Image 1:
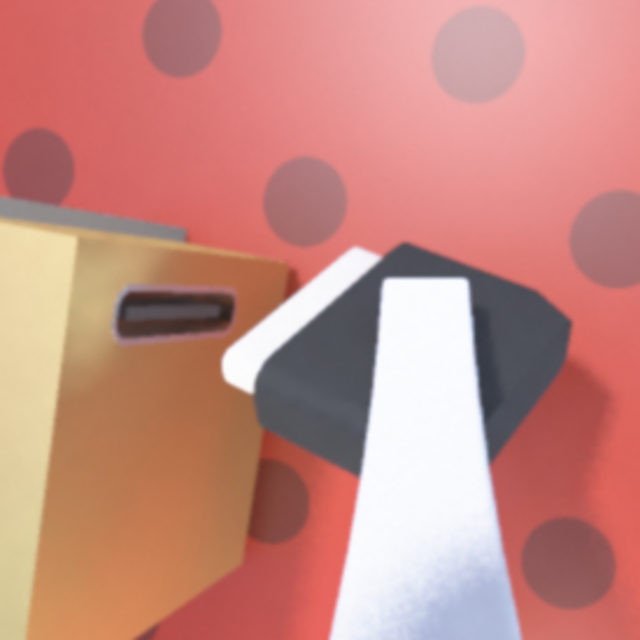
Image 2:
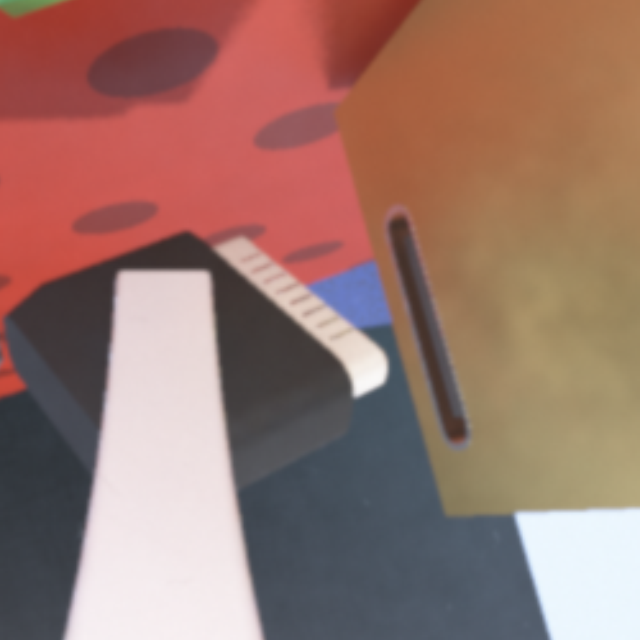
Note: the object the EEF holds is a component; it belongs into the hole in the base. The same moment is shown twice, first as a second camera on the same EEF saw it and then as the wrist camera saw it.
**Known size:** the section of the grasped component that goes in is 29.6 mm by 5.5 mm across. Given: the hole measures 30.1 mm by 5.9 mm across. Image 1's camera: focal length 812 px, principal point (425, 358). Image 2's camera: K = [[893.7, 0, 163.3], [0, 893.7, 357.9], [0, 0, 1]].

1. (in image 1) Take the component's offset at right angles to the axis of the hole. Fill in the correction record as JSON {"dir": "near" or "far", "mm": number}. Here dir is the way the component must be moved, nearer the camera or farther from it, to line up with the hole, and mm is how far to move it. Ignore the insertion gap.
{"dir": "near", "mm": 6}

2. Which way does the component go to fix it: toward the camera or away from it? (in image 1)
Toward the camera, 6 mm.

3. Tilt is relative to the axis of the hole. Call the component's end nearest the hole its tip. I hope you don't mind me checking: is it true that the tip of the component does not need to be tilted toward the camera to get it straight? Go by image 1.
No

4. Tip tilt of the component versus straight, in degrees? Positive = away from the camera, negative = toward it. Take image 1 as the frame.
+12°

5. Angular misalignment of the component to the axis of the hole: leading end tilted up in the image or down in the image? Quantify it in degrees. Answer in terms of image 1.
11° up

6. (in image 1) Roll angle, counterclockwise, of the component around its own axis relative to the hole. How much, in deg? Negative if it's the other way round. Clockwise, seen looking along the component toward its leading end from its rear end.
38

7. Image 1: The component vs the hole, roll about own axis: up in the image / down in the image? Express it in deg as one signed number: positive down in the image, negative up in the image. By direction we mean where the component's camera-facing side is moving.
38

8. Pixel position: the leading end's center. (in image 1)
(296, 309)

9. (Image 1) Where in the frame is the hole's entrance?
(183, 313)

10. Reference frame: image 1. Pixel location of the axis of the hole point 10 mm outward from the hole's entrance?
(250, 327)

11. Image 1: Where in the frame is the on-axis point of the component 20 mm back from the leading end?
(417, 363)

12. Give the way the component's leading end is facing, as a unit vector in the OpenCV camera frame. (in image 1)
[-0.84, -0.37, 0.40]

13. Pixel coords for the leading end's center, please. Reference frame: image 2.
(305, 305)

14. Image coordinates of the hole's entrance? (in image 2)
(426, 326)

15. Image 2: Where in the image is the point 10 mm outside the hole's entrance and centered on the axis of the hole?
(353, 341)

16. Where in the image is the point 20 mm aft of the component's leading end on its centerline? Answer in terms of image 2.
(172, 363)

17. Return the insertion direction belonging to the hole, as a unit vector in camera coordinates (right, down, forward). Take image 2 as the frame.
[0.96, -0.20, 0.21]

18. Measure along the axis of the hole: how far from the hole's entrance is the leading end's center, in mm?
14 mm

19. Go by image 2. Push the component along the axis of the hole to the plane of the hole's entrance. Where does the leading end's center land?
(402, 285)

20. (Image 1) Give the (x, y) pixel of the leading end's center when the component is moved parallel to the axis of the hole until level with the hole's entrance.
(208, 292)
